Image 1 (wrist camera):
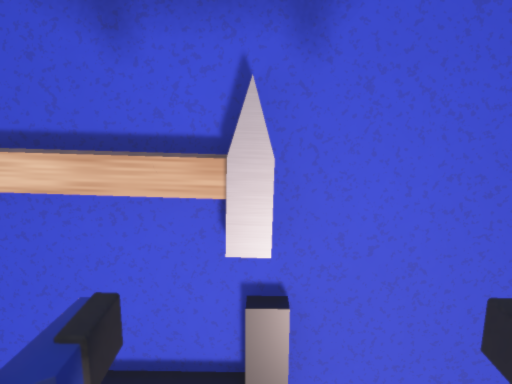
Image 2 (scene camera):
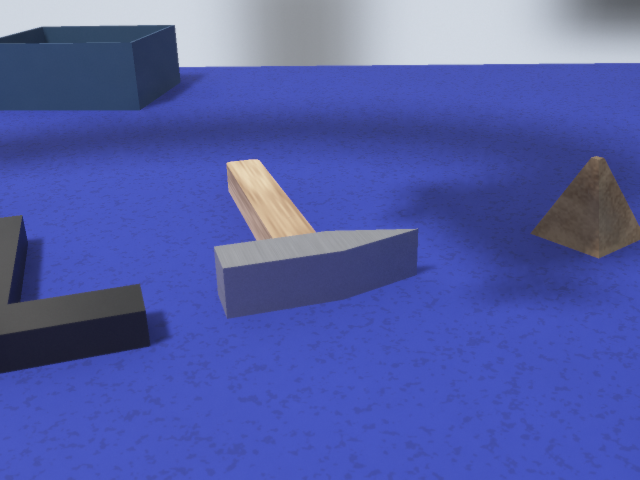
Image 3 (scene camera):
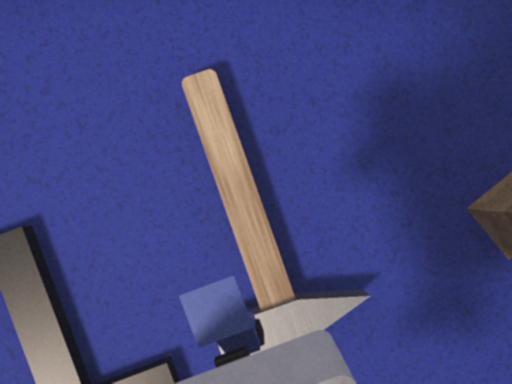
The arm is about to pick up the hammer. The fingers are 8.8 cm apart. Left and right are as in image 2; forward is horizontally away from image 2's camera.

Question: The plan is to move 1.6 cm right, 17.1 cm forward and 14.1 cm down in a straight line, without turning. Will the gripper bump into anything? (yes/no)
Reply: no
